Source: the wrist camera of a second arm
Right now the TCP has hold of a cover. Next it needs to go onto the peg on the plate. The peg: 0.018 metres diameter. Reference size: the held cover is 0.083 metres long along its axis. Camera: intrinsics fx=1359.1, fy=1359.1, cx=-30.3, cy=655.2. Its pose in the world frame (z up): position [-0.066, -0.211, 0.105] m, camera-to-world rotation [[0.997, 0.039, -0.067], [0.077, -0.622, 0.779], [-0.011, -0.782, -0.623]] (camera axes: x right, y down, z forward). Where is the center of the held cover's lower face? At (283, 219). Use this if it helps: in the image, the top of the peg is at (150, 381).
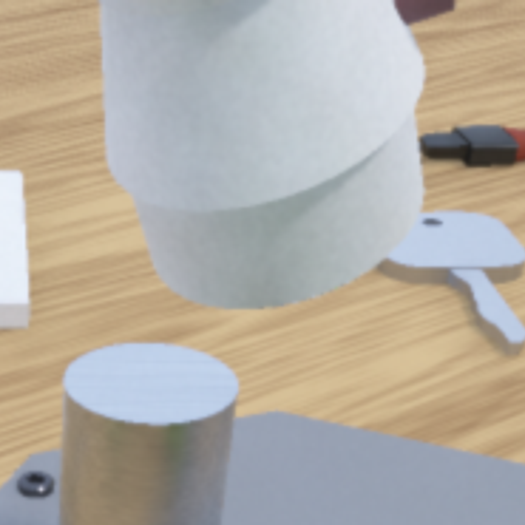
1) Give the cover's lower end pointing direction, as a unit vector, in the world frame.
[0.32, 0.23, -0.92]
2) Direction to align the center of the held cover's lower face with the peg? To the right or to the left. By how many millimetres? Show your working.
Lower end at (283, 219), peg at (150, 381)
Gap along the axis ≈ 19.0 mm
Pushed straight on, it lands at (258, 406)
Its miss has a component of 109.5 px to the right
Scale that way ≈ 9.93 px/mm
Offset = 109.5 / 9.93 = 11.0 mm
Answer: Left, 11.0 mm
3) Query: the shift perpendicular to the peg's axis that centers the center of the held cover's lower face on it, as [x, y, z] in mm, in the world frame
[-10.6, 4.8, 0.0]
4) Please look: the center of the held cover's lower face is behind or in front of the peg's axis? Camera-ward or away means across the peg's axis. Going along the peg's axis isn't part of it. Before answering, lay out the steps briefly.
Lower end at (283, 219), peg at (150, 381)
Gap along the axis ≈ 19.0 mm
Pushed straight on, it lands at (258, 406)
Its miss has a component of 16.9 px toward the viewer
Scale that way ≈ 4.61 px/mm
Offset = 16.9 / 4.61 = 3.7 mm
Answer: In front
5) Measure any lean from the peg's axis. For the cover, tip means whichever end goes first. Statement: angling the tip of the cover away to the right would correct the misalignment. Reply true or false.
false
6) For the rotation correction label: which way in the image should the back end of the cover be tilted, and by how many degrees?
Right, 17°
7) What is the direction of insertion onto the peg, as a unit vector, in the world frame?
[0.00, 0.00, -1.00]
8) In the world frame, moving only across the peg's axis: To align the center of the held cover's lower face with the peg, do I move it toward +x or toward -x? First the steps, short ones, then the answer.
Move to the right ≈ -11.0 mm, along [0.99, -0.11, 0.00]
Move away from the viewer ≈ 3.7 mm, along [0.11, 0.99, 0.00]
x: -11.0 × 0.99 + 3.7 × 0.11 = -10.5 mm
Answer: -x
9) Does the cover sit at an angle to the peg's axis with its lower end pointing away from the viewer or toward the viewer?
Away
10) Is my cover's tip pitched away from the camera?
Yes.
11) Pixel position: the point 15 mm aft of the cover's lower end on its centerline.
(251, 72)
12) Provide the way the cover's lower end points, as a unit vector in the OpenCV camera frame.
[0.35, 0.58, 0.73]
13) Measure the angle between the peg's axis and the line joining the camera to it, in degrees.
63°
